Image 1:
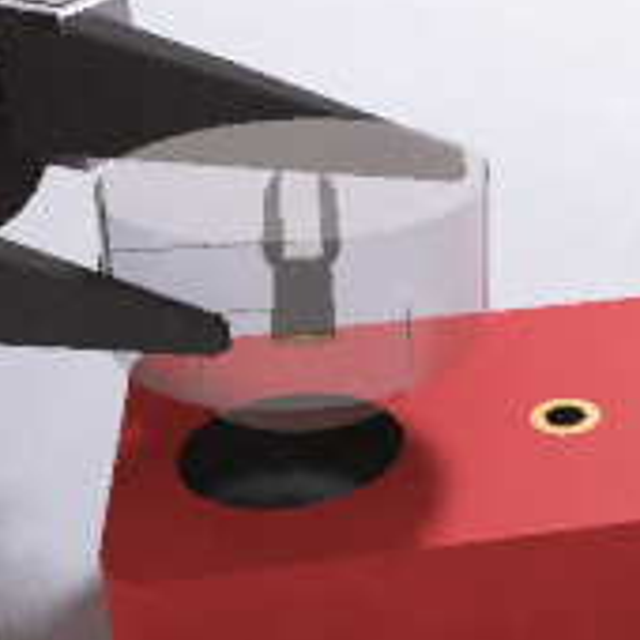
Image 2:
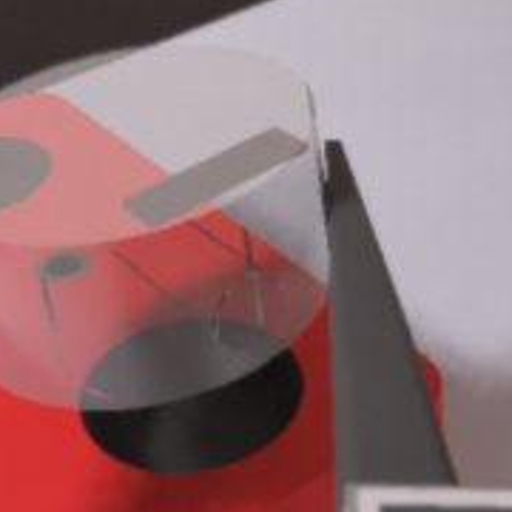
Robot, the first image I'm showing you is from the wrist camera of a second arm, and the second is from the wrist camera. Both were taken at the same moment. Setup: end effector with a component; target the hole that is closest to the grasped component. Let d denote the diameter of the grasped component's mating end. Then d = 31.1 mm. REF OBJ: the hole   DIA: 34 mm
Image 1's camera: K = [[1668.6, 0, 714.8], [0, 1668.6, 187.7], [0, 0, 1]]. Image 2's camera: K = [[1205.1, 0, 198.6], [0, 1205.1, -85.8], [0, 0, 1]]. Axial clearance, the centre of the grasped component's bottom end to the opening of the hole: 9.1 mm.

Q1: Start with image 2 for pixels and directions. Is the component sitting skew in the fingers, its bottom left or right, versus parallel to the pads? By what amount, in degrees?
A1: right, 7°
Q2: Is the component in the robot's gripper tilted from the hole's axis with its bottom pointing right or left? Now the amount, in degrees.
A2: right, 4°
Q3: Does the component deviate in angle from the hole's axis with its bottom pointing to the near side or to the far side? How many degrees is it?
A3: near side, 1°
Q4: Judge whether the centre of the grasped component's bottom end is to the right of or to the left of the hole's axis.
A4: left
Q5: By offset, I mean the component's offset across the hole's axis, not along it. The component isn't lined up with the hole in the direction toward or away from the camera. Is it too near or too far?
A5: Too far
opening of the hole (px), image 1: (291, 447)
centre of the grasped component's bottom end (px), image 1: (309, 386)
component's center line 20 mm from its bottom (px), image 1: (302, 263)
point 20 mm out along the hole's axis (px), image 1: (279, 330)
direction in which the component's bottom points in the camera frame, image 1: [-0.03, 0.94, 0.33]
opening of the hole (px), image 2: (191, 388)
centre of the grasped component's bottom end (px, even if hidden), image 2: (160, 332)
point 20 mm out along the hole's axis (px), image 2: (176, 274)
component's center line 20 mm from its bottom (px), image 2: (136, 216)
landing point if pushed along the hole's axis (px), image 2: (167, 383)
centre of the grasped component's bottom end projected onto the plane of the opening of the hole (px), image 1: (314, 438)
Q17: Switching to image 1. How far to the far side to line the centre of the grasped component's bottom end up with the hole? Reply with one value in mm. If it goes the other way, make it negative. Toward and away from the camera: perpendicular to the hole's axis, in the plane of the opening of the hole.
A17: -2.0
